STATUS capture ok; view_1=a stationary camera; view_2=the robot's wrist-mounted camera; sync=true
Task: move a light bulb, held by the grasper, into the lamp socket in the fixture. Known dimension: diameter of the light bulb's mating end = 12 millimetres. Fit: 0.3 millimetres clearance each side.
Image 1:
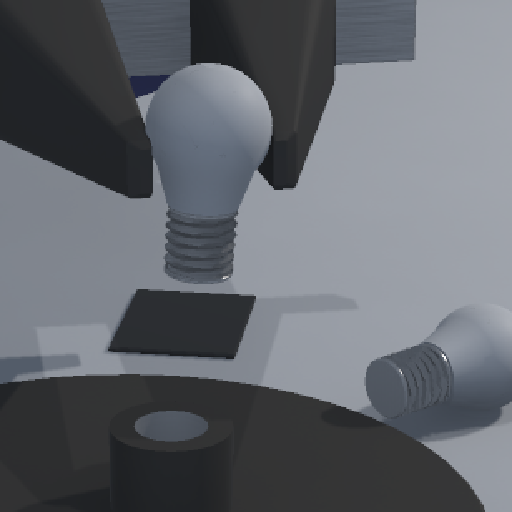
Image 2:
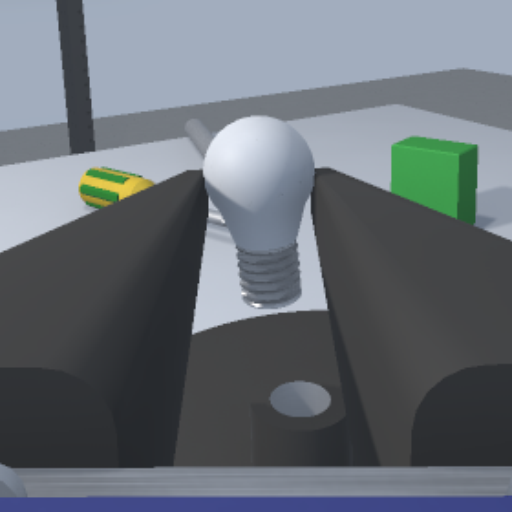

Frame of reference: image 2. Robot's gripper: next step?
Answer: Tilt the light bulb's upper end 4° to the right, pivoting on its leading end. Shift the light bulb 5 mm to the right and 5 mm away from the viewer. Then guide it straight in.

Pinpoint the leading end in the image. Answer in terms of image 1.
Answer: (197, 273)

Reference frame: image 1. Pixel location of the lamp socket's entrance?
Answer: (171, 425)

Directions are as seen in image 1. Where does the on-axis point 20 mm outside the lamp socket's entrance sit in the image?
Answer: (170, 315)

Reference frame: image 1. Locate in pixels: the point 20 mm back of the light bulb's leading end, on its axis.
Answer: (206, 157)

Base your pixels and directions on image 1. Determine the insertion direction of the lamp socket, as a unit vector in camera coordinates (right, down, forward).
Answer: [0.01, 0.91, 0.41]

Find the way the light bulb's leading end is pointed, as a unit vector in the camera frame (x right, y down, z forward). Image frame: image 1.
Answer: [-0.06, 0.92, 0.40]

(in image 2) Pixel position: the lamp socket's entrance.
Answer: (300, 398)

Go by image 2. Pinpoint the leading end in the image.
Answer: (272, 295)

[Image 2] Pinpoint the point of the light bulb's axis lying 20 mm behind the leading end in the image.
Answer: (261, 197)

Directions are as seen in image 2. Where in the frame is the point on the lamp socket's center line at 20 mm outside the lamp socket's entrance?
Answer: (298, 310)

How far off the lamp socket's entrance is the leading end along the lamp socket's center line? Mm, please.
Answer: 25 mm

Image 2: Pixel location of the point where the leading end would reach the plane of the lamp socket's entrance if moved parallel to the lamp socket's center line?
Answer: (275, 412)

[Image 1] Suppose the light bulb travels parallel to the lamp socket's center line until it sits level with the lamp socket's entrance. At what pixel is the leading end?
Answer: (197, 413)

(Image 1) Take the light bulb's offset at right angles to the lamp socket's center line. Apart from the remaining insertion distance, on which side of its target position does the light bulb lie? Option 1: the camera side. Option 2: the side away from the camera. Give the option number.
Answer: 2

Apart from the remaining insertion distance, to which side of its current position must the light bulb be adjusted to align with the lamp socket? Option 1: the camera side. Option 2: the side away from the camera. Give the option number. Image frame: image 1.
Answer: 1
